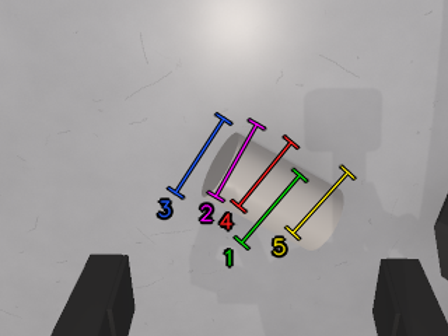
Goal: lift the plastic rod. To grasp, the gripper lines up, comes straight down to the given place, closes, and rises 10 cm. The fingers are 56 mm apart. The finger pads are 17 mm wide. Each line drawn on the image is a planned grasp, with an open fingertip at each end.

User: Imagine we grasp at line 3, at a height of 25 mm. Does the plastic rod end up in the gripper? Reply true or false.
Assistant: false
